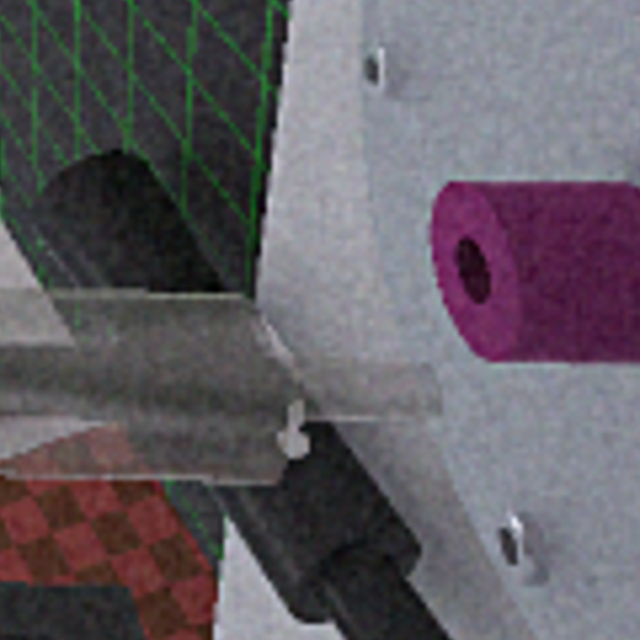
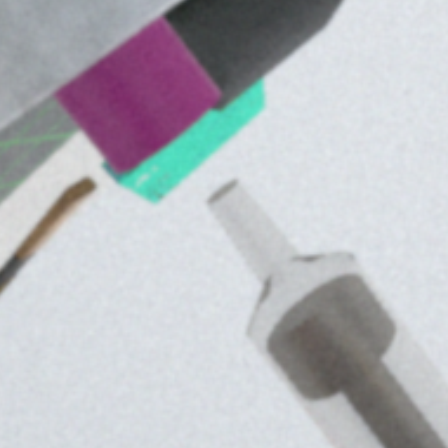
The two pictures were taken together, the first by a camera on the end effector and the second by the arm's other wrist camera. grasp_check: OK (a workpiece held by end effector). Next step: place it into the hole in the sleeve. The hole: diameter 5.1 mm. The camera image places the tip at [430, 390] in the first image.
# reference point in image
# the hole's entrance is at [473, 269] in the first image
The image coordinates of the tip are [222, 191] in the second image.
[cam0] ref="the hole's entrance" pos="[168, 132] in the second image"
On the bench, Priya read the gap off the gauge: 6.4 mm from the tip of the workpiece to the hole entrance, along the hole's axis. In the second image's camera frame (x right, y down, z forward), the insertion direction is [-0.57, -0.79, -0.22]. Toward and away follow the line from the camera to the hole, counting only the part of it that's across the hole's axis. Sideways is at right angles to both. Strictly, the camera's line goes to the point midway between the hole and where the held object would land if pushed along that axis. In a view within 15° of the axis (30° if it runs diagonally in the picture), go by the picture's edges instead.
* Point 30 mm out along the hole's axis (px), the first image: [91, 266]
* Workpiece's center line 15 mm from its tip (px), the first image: [229, 385]
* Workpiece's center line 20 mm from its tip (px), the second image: [337, 344]
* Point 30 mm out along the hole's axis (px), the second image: [335, 344]
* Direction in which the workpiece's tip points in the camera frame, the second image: [-0.55, -0.80, -0.22]
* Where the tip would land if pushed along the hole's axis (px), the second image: [181, 140]
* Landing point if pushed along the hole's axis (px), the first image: [518, 391]

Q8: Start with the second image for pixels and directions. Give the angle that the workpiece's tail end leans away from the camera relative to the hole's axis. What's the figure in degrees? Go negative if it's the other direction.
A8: 0

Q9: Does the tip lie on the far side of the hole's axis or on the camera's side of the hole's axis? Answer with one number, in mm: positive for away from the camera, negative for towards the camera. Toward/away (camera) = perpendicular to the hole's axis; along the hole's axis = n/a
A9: -9.1
